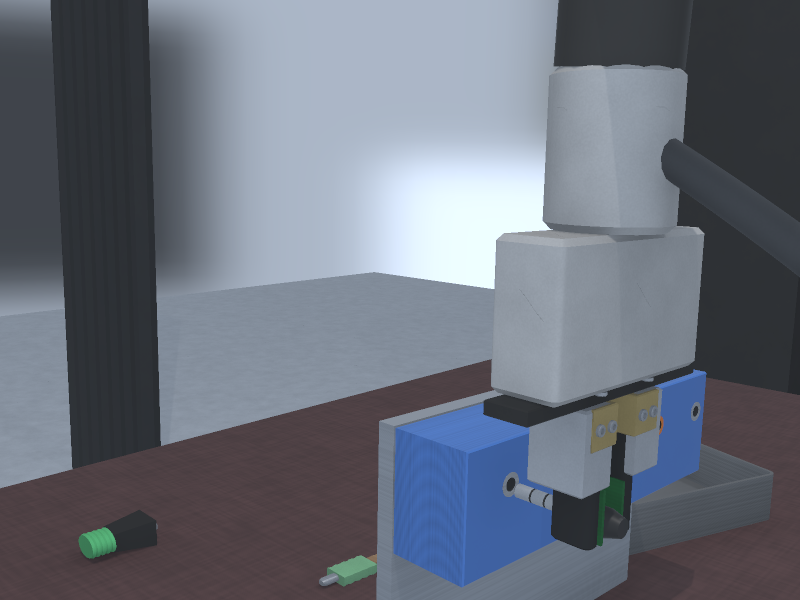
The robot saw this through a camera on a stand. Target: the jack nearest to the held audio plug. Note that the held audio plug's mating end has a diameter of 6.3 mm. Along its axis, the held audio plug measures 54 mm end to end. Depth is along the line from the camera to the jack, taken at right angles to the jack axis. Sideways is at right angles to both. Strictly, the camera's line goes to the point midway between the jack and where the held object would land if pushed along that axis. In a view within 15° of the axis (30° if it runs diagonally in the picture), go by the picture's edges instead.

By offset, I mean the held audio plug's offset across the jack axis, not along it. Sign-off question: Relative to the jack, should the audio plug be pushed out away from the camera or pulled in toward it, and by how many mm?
Out away from the camera, 4 mm
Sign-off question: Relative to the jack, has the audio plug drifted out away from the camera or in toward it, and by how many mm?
In toward the camera, 4 mm
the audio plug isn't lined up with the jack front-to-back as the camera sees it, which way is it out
forward, toward the camera
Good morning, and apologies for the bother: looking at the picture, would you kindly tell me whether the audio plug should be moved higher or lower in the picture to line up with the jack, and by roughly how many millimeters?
Higher, by 1 mm
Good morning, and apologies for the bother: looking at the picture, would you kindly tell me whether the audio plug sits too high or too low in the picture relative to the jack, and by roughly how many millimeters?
Too low, by 1 mm
